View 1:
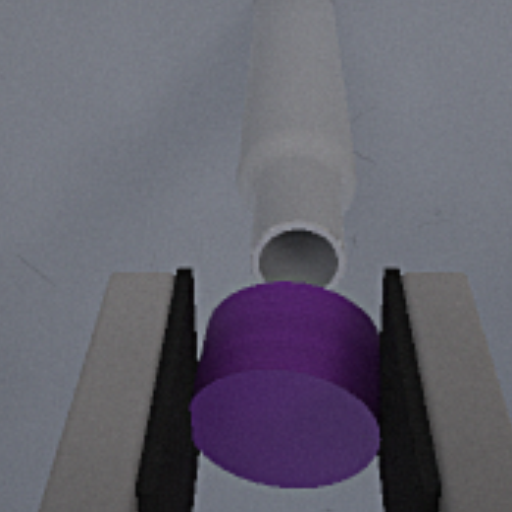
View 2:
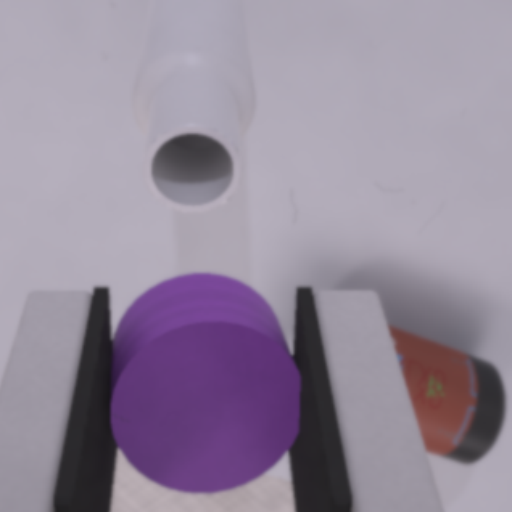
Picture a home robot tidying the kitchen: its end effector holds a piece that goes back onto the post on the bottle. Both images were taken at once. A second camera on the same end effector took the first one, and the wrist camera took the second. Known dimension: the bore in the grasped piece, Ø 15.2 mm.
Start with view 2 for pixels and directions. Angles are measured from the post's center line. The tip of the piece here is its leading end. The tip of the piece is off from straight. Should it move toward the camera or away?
toward
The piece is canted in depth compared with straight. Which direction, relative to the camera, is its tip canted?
Away from the camera
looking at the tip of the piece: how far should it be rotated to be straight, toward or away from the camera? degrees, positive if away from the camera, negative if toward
-10°
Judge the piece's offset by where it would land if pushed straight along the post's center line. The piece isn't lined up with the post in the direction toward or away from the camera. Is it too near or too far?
Too far
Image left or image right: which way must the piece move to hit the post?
Image left
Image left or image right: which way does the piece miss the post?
Image right
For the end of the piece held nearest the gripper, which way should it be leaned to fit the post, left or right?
left
